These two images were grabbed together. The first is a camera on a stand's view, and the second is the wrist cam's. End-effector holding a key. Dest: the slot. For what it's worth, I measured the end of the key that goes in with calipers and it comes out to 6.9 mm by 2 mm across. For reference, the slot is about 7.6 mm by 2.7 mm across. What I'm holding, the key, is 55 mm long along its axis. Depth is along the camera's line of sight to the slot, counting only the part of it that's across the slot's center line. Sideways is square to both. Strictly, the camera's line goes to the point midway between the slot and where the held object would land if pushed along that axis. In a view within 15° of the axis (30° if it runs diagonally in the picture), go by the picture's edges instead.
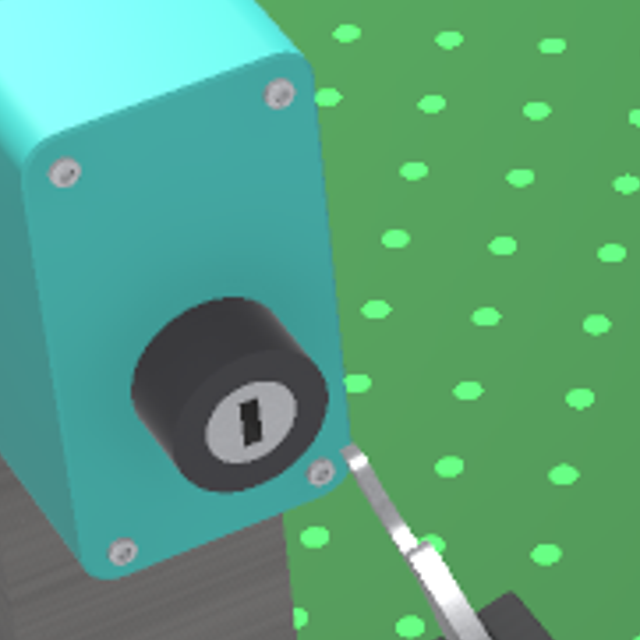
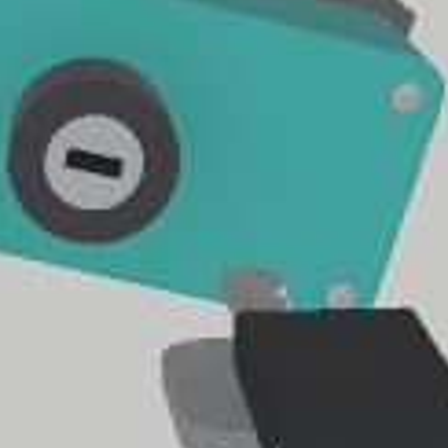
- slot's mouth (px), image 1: (251, 422)
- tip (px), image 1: (349, 451)
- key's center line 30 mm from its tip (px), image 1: (443, 602)
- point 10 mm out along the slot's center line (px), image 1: (285, 466)
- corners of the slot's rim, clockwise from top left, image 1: (239, 403), (257, 396), (263, 440), (244, 447)
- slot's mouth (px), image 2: (94, 163)
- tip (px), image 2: (245, 274)
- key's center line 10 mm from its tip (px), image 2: (259, 298)
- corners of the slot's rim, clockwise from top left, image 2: (68, 146), (124, 160), (119, 179), (63, 166)
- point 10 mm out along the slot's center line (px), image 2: (97, 185)
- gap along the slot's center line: 29.2 mm
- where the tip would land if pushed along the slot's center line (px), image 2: (217, 197)
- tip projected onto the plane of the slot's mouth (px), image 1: (243, 320)

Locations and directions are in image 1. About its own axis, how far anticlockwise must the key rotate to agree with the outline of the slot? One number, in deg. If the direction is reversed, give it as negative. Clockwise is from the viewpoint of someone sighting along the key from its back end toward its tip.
-15

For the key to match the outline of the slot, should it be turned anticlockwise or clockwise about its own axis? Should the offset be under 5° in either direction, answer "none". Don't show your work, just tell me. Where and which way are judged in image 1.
clockwise

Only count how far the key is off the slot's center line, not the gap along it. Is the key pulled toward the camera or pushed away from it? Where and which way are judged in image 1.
pulled

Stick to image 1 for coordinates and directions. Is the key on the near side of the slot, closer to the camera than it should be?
Yes
